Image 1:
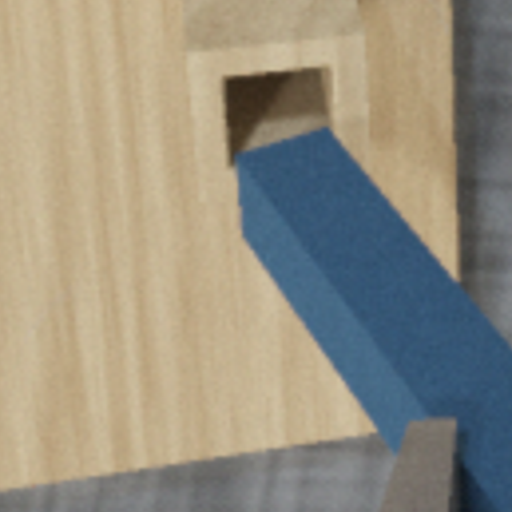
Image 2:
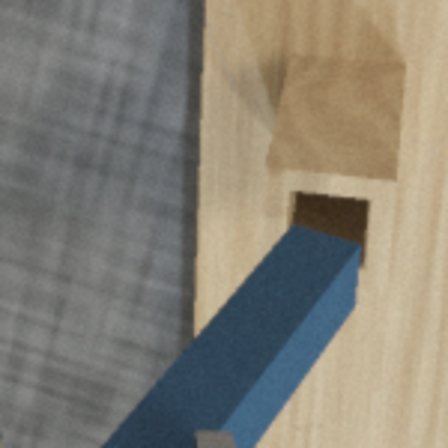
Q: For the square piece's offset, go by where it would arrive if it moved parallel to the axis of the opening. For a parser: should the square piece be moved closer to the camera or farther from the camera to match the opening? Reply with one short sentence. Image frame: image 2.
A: It should be moved farther from the camera.
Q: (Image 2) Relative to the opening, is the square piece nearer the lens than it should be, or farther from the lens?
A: Nearer
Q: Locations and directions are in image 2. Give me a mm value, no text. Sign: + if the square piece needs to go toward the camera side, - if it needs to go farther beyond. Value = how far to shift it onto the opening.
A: -1
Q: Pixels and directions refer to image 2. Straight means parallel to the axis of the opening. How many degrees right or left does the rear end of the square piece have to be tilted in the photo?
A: 18° right.
